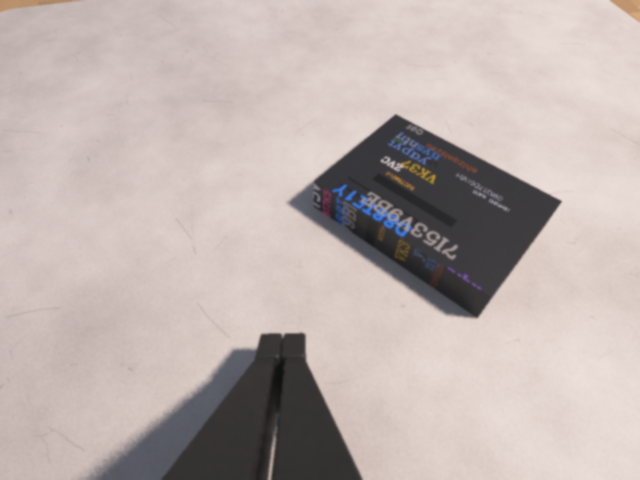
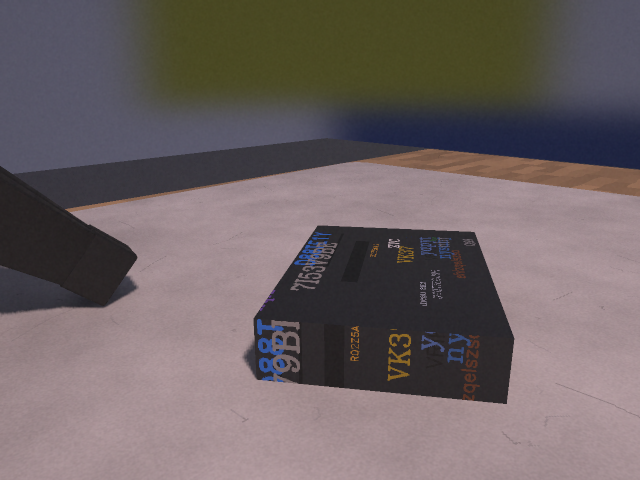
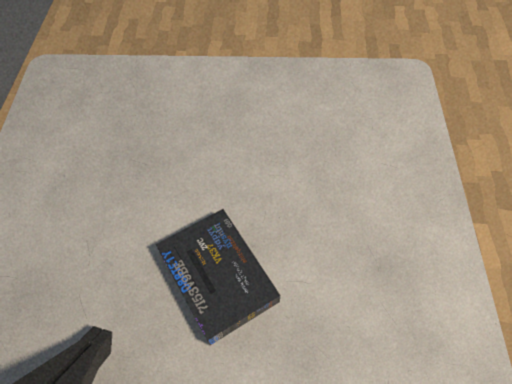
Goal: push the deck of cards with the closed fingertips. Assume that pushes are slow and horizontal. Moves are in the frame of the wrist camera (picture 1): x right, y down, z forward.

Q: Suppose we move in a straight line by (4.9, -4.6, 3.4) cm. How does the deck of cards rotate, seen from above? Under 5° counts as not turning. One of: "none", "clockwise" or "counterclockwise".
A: none

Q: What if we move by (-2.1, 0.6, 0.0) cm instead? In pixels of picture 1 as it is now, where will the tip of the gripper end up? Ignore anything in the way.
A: (221, 376)

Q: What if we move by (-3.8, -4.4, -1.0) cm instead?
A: (161, 228)
